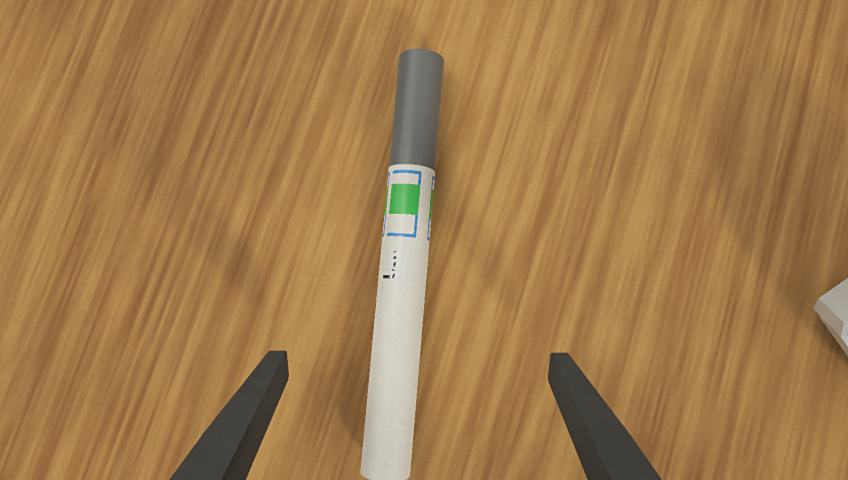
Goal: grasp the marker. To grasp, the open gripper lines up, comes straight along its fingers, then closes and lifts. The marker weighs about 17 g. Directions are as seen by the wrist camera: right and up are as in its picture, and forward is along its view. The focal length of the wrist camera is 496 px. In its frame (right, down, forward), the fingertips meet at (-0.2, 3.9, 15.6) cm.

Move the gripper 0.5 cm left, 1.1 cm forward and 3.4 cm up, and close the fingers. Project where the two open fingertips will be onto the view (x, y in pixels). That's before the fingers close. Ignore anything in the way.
(282, 253) and (526, 255)

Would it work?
Yes

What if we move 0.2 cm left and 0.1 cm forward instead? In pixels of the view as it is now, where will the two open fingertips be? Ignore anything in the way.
(283, 362) and (543, 364)

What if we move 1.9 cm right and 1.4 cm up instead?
(348, 318) and (609, 320)

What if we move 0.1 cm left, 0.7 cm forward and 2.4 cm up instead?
(289, 285) and (539, 287)

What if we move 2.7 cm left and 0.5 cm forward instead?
(207, 359) and (461, 361)
